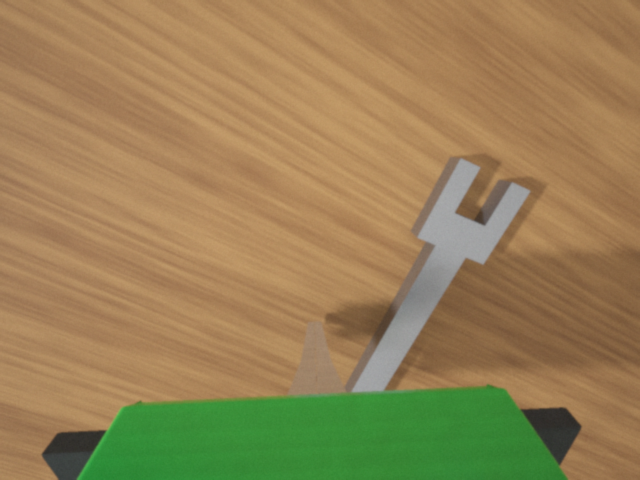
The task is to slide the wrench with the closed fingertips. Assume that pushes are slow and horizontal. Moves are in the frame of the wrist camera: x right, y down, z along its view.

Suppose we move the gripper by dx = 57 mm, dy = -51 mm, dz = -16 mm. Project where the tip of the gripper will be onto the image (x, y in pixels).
(471, 197)

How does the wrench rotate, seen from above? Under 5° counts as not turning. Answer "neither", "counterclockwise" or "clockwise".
clockwise
